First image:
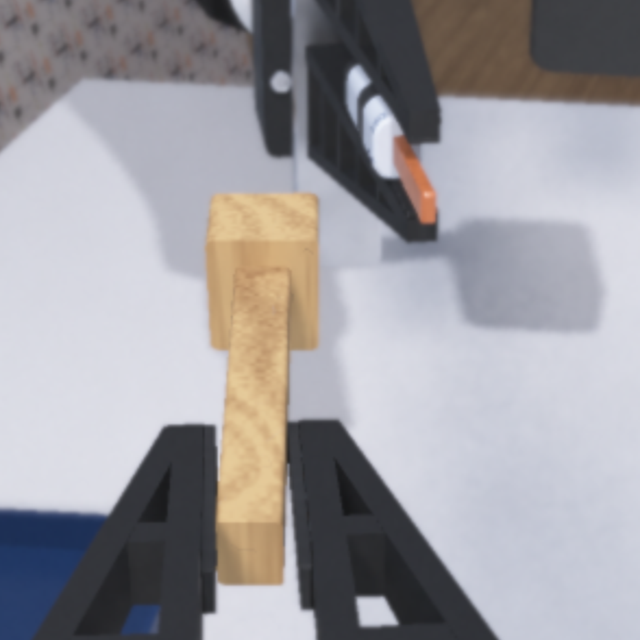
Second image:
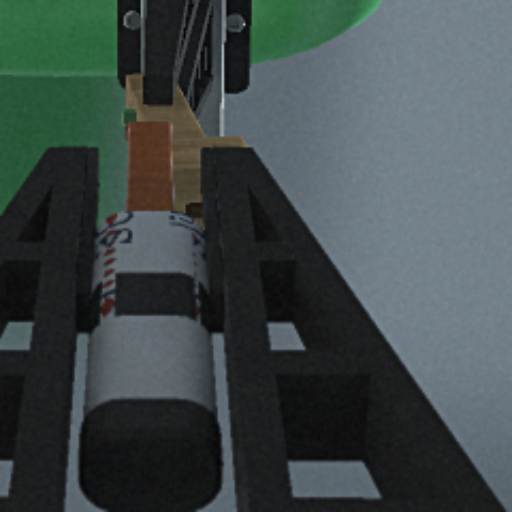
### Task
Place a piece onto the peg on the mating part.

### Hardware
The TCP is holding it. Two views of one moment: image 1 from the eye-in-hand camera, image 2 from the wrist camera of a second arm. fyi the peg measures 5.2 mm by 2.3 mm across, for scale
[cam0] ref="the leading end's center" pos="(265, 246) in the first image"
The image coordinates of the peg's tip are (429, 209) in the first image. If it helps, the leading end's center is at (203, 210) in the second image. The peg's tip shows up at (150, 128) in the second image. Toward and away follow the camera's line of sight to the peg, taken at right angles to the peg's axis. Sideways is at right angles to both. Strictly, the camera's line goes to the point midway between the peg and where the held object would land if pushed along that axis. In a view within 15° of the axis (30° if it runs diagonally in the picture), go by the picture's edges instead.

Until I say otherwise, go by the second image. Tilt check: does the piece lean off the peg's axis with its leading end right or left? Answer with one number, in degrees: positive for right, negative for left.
8.6
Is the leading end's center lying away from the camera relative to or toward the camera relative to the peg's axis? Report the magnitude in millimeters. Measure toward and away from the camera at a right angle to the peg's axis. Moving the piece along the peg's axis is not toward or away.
away, 27.6 mm
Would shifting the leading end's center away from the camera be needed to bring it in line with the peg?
no
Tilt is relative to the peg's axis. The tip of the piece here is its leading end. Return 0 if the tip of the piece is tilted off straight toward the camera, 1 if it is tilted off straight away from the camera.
0
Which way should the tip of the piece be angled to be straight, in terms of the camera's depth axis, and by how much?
Away from the camera, 6.9°
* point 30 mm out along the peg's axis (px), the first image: (474, 299)
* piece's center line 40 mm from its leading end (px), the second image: (161, 118)
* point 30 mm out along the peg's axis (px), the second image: (149, 29)
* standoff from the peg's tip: 26.2 mm
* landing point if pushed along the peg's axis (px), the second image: (211, 316)
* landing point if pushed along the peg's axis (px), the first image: (249, 172)
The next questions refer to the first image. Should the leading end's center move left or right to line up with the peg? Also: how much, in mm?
right, 23.4 mm
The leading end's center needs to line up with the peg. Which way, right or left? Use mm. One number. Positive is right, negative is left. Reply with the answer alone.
23.4
